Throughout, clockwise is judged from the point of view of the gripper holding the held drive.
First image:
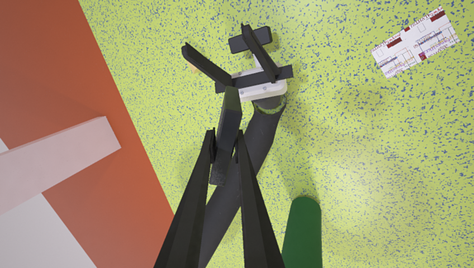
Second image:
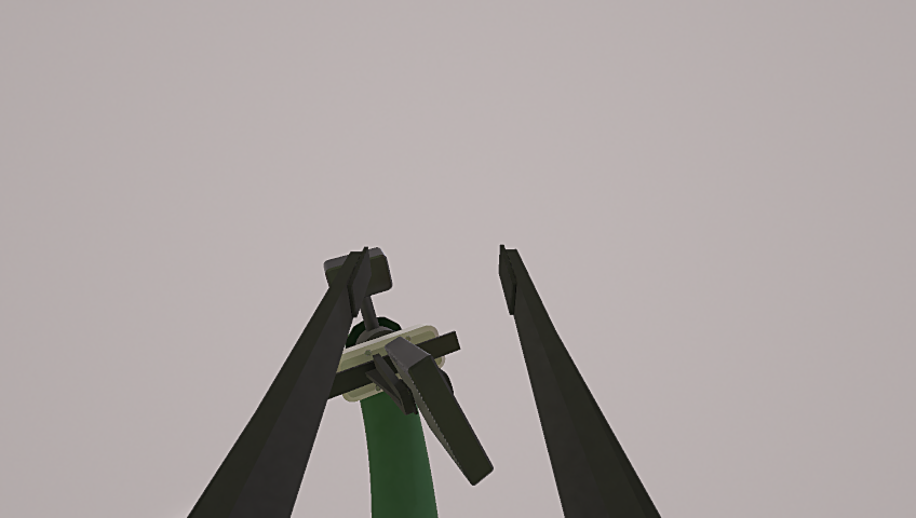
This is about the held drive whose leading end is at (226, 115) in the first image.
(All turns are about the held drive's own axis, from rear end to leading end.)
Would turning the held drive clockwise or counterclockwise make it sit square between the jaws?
counterclockwise
